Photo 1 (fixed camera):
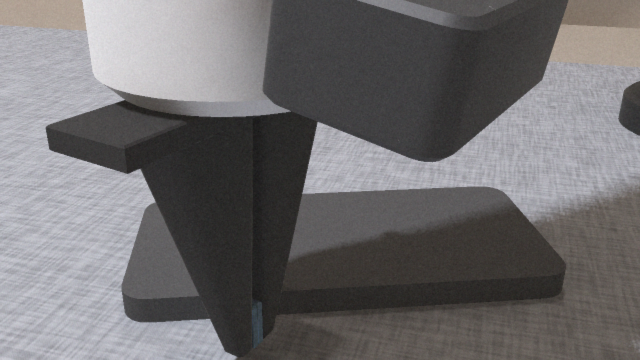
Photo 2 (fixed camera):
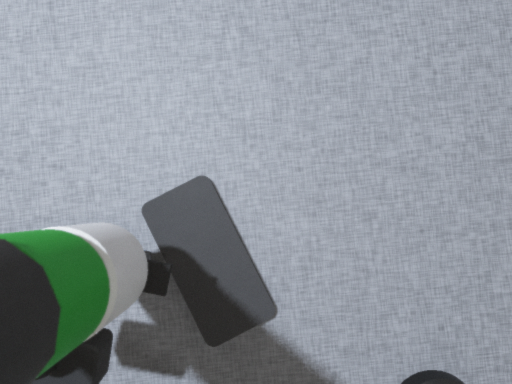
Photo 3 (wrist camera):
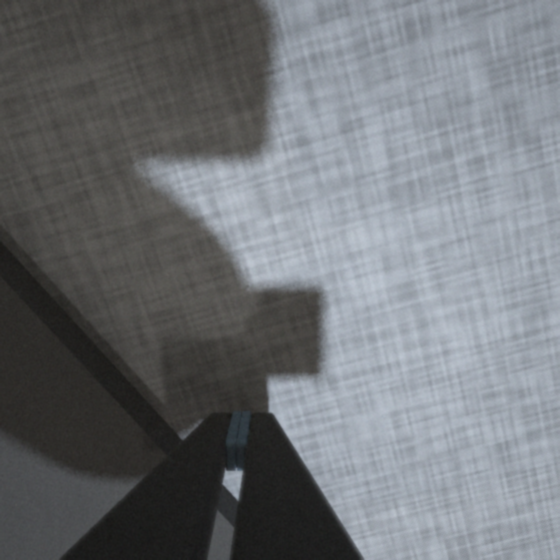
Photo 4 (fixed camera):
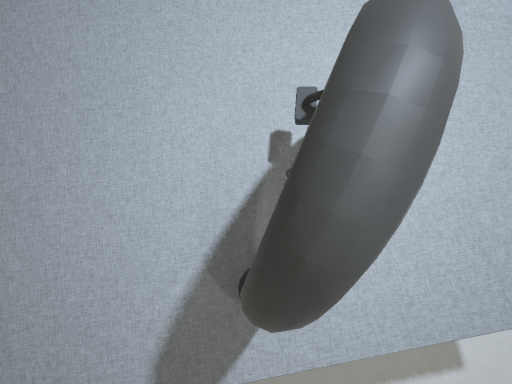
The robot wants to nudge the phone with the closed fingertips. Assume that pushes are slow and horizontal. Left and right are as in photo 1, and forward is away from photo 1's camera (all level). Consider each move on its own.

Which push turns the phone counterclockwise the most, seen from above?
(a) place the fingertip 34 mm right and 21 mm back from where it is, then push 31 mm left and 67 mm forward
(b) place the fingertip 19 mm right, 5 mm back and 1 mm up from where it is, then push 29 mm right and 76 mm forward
(b)
